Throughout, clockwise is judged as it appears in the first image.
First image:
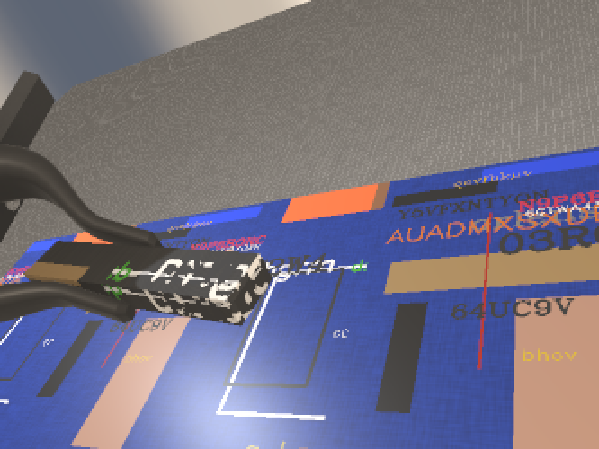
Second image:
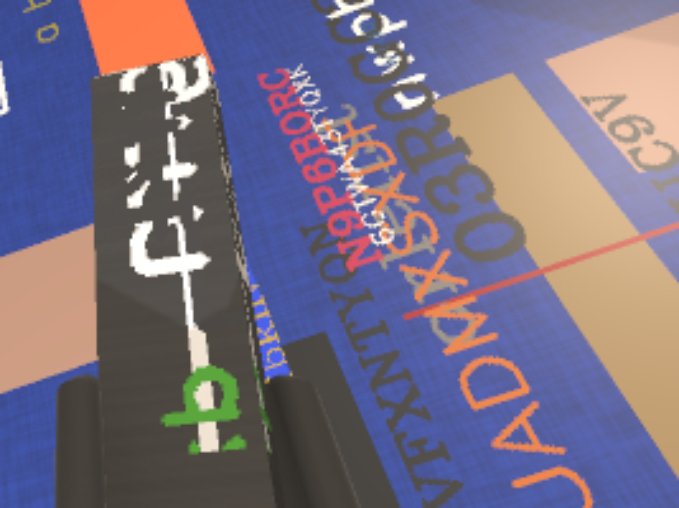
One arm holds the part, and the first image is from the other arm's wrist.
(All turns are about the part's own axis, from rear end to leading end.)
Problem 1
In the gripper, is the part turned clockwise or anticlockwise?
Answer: clockwise

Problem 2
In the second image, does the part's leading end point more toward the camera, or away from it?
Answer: away

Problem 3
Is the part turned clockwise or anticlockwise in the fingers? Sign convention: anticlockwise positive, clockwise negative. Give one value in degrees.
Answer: -19
